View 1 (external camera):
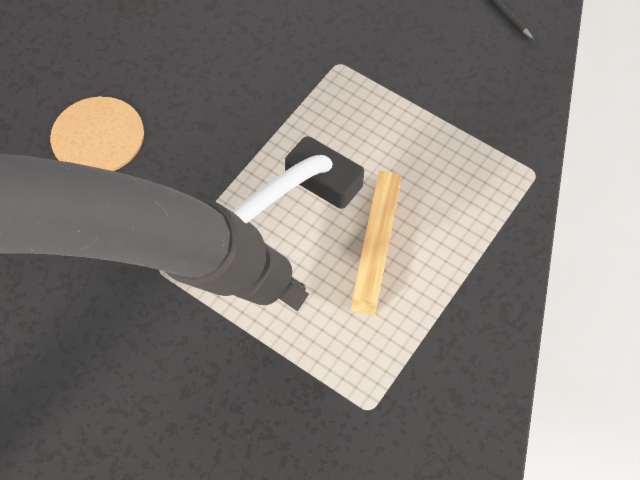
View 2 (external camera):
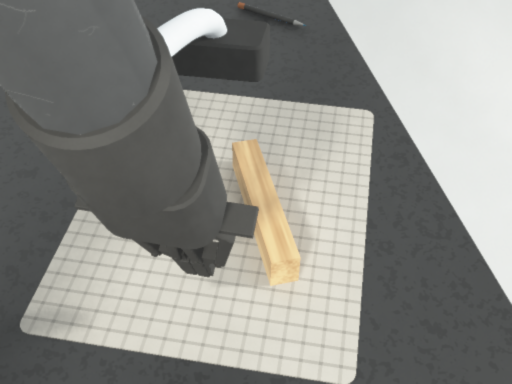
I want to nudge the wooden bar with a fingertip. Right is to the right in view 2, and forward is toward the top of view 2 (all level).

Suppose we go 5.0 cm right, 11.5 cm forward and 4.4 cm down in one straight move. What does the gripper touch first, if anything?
The wooden bar
